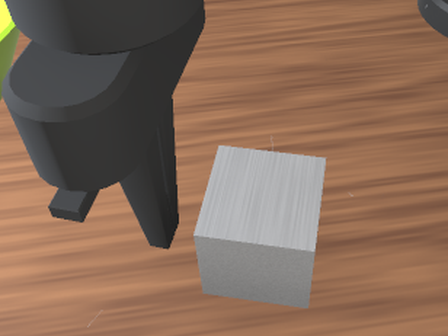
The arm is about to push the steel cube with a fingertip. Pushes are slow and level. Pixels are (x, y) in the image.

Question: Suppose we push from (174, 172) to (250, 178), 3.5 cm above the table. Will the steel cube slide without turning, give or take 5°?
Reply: No.
